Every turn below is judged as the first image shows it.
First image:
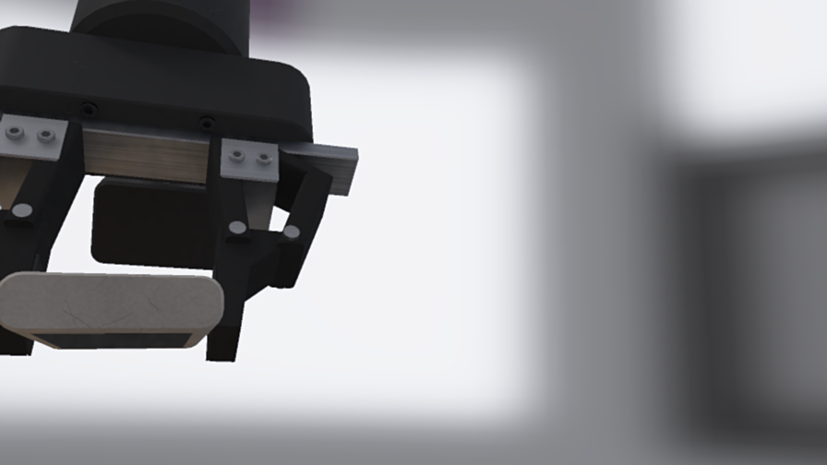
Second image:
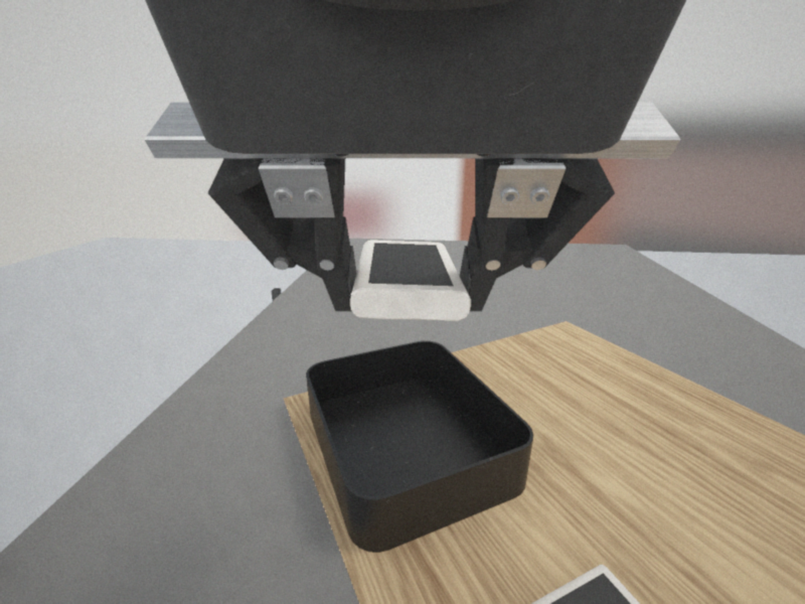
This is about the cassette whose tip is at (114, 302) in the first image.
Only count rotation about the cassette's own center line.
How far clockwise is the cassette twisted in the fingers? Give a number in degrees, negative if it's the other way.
-3
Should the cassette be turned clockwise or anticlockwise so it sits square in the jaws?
clockwise
